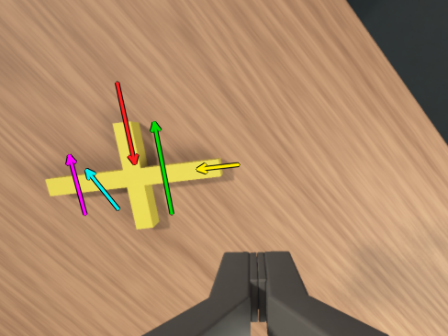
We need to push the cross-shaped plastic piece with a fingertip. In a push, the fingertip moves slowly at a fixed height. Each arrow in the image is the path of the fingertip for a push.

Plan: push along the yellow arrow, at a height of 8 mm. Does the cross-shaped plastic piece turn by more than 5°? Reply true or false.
false
